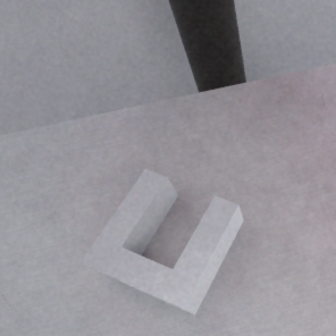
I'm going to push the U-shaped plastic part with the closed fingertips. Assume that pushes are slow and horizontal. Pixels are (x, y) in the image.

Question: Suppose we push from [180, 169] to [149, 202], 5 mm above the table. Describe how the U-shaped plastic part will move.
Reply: It slides, and turns counterclockwise by about 15° (seen from above).
